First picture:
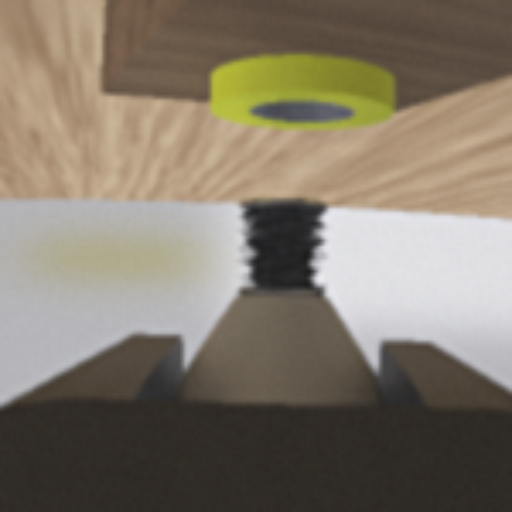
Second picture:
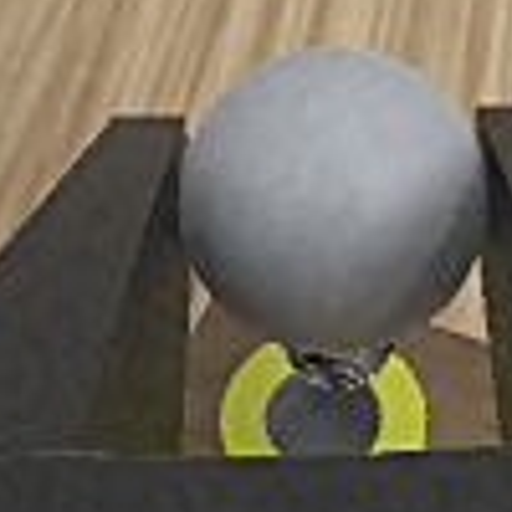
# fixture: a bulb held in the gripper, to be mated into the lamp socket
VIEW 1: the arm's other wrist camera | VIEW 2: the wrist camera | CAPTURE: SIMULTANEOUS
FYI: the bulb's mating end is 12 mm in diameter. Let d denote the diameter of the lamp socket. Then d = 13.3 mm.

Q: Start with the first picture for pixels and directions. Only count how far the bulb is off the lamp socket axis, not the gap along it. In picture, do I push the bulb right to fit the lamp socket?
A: Yes
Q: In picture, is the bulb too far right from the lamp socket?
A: No
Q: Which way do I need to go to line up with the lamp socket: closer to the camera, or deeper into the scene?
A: Closer to the camera.
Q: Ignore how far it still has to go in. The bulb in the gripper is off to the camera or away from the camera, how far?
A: Away from the camera, 4 mm.
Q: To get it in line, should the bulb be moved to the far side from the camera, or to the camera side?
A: To the camera side, 4 mm.
